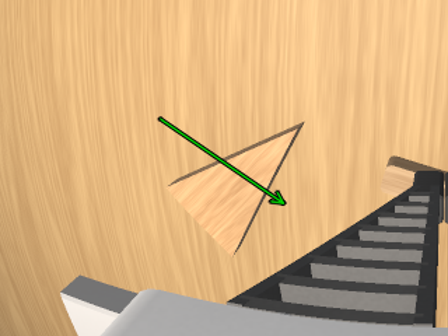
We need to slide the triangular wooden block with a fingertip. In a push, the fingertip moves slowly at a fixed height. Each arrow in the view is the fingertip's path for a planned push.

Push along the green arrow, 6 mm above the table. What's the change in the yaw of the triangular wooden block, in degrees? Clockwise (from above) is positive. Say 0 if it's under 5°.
42
